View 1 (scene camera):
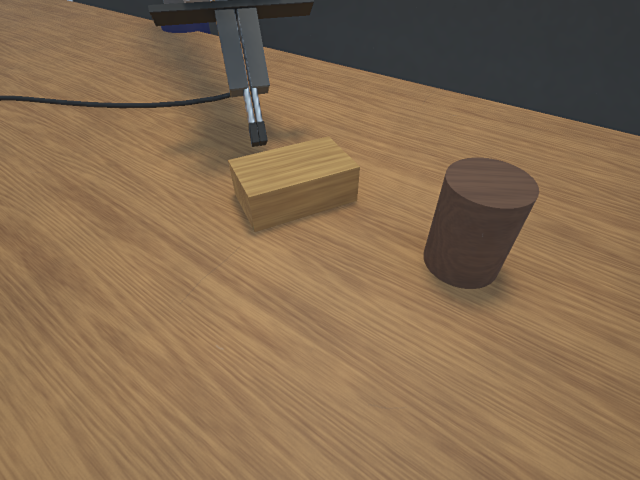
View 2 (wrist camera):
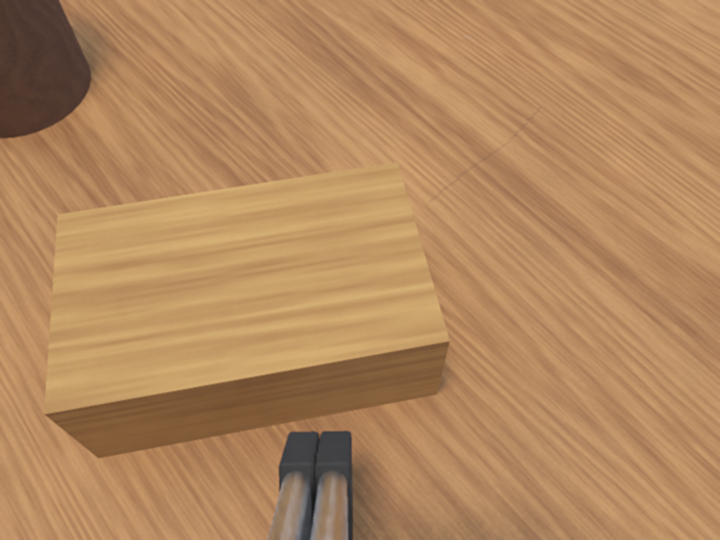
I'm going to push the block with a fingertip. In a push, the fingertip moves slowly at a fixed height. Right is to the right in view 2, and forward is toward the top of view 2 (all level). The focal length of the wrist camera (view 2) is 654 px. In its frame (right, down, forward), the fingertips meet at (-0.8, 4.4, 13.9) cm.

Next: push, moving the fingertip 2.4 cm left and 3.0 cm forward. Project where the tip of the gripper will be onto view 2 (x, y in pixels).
(222, 348)

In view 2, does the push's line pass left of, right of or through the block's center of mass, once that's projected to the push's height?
Left of it

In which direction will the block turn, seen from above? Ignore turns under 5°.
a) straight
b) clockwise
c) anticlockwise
b

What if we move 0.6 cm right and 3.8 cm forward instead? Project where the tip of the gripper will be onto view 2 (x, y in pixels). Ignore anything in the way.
(351, 319)

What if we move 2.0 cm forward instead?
(323, 387)
